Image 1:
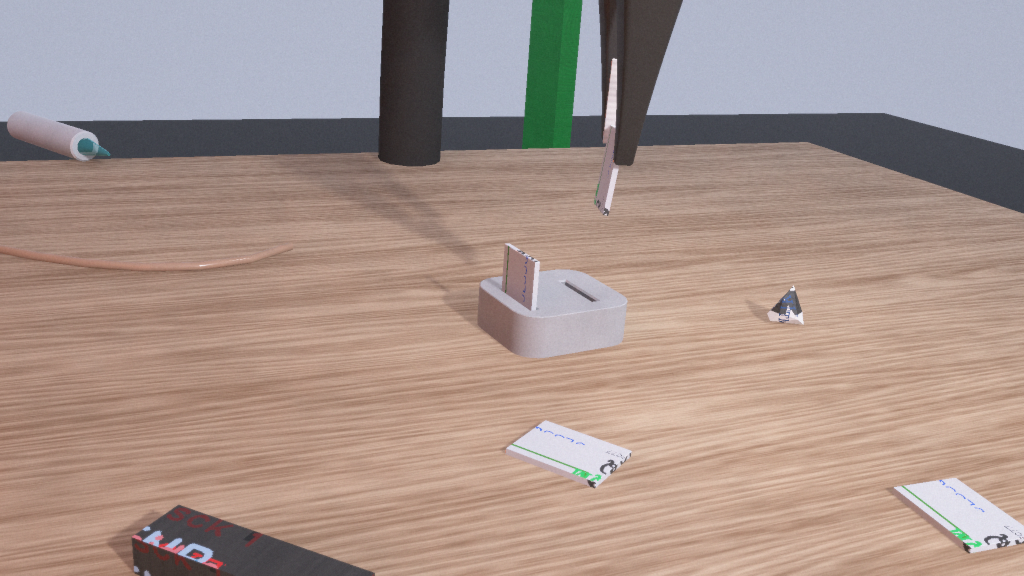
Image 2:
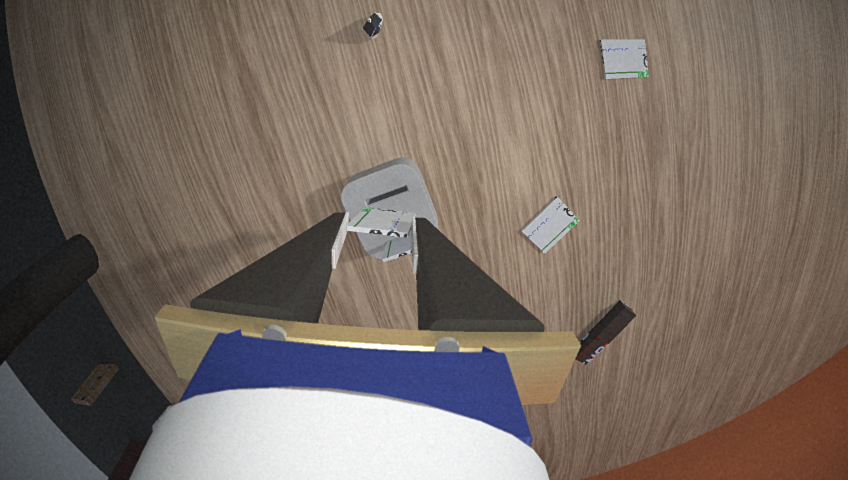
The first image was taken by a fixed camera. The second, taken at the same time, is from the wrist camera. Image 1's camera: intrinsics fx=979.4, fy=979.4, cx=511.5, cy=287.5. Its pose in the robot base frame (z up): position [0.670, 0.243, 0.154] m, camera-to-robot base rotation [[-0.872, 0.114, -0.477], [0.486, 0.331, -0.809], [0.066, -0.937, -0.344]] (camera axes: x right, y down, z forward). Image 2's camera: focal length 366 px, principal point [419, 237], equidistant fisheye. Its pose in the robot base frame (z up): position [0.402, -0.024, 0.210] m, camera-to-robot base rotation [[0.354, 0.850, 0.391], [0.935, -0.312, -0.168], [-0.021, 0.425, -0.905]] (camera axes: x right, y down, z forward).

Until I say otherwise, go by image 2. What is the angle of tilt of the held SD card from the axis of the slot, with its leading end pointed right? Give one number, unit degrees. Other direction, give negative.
6.2
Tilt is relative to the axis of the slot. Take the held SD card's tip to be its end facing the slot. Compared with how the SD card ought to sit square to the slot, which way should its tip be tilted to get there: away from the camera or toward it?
Toward it
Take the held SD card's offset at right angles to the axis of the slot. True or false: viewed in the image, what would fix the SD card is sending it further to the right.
False
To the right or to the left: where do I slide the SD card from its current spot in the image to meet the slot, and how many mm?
To the left, 4.3 mm
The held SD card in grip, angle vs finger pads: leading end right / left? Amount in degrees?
8.2° right
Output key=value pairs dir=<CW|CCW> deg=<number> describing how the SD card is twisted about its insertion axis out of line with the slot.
dir=CW deg=25.8
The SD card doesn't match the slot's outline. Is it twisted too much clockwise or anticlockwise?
clockwise
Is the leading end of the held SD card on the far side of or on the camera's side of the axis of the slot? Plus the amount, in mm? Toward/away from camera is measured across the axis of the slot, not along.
5.9 mm to the camera's side
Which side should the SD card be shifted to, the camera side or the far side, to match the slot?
The far side, 5.9 mm.
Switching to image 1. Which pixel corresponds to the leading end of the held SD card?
[600, 209]
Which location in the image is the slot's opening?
[578, 290]
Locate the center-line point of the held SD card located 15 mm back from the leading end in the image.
[608, 172]
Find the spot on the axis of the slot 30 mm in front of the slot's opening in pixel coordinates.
[585, 219]
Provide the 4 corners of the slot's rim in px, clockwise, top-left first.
[559, 280], [565, 280], [598, 300], [592, 301]
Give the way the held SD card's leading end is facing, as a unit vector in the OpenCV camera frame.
[-0.19, 0.95, 0.25]
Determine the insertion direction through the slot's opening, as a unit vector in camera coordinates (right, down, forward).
[-0.07, 0.94, 0.34]
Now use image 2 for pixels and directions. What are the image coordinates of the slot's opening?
[386, 195]
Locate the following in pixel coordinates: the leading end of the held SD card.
[390, 212]
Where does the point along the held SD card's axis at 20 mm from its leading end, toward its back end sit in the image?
[382, 223]
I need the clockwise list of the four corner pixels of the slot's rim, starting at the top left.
[365, 201], [406, 186], [408, 190], [367, 205]
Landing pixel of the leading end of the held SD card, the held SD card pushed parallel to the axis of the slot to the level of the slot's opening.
[396, 188]
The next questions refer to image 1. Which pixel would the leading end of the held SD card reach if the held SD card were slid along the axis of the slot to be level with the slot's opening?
[592, 295]
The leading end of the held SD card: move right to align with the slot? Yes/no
No
